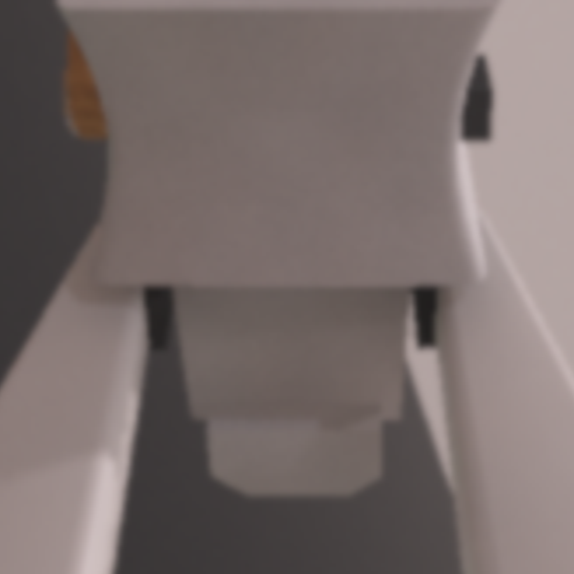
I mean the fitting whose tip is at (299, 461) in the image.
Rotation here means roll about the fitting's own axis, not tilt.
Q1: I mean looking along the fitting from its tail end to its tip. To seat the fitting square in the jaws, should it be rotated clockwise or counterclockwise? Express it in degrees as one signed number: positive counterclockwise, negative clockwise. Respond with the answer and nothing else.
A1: 0.8
